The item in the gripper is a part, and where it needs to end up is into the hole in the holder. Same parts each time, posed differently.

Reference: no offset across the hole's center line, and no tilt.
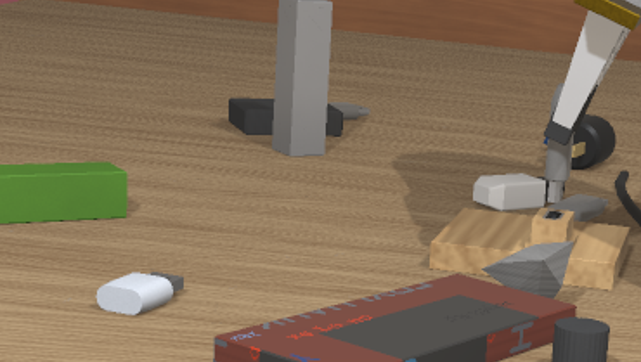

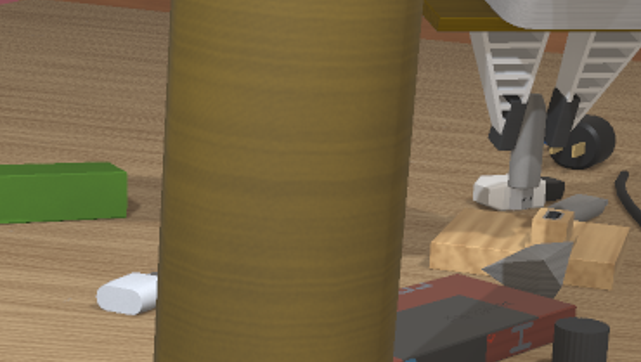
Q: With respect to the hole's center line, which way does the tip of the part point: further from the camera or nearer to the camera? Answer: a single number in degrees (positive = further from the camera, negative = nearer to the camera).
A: -3
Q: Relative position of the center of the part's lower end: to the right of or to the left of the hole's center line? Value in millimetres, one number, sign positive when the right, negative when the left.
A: -13.3
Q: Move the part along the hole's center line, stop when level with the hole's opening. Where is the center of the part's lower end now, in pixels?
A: (521,209)

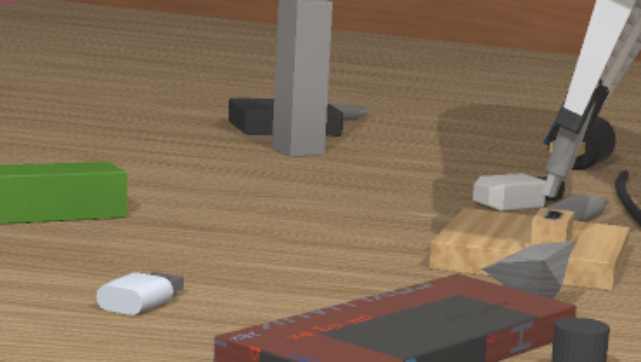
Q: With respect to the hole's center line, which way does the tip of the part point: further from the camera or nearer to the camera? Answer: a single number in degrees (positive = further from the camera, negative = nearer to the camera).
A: -6
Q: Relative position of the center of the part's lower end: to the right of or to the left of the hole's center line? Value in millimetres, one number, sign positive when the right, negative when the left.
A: -2.6
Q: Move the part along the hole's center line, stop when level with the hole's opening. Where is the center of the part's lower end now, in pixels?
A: (547,215)

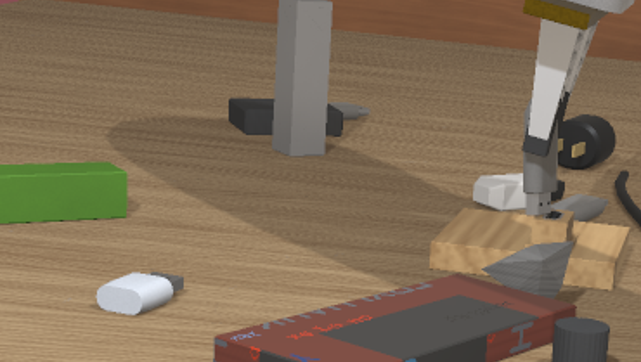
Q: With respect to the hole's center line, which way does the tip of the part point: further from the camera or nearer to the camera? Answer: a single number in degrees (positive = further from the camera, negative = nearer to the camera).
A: -4
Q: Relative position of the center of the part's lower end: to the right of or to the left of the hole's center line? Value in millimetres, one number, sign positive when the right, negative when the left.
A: -5.7
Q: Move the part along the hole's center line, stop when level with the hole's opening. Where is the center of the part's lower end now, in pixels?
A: (539,215)

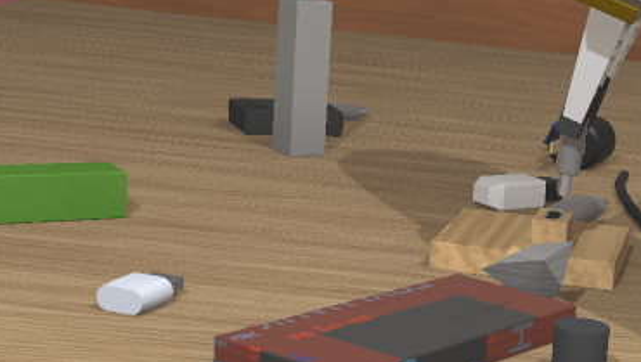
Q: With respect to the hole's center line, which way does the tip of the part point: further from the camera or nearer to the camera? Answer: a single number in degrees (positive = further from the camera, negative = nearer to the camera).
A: -2
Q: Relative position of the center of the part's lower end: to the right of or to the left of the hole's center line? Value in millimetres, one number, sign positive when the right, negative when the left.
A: 2.9
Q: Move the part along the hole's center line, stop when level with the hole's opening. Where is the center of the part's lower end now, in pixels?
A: (561,214)

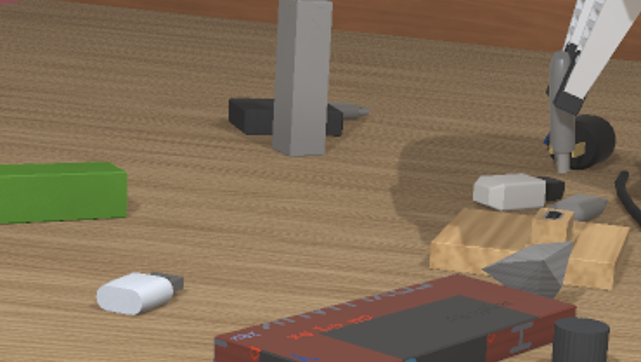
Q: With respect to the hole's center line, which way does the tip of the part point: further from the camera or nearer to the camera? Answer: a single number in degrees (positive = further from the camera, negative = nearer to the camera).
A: 11
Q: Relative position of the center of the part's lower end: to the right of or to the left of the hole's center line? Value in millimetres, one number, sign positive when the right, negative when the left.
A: 1.7
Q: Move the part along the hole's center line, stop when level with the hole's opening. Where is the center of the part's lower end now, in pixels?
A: (558,215)

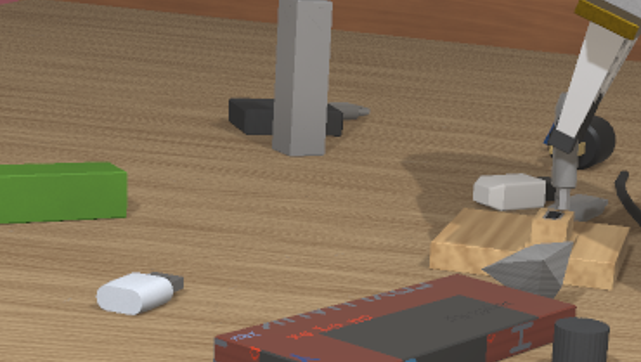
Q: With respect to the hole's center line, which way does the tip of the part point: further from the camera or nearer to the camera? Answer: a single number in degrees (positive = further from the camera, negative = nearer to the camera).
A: -6
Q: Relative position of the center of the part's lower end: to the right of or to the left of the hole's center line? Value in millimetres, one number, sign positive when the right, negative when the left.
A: 3.2
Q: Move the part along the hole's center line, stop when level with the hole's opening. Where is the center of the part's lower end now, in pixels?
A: (561,213)

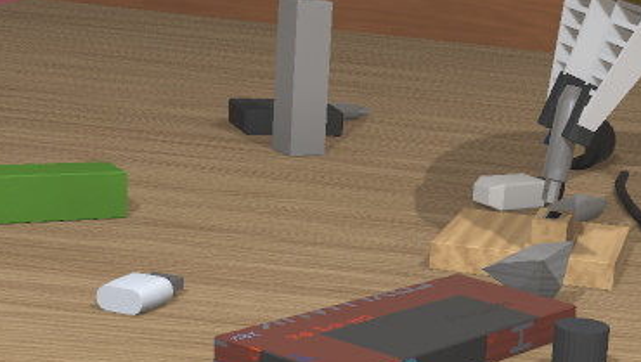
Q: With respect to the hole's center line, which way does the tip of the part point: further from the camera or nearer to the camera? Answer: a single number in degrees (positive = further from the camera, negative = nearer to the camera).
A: -9
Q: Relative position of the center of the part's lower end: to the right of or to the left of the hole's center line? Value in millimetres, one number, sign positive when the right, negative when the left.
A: -2.4
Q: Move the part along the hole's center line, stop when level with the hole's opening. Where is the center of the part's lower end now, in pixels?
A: (547,221)
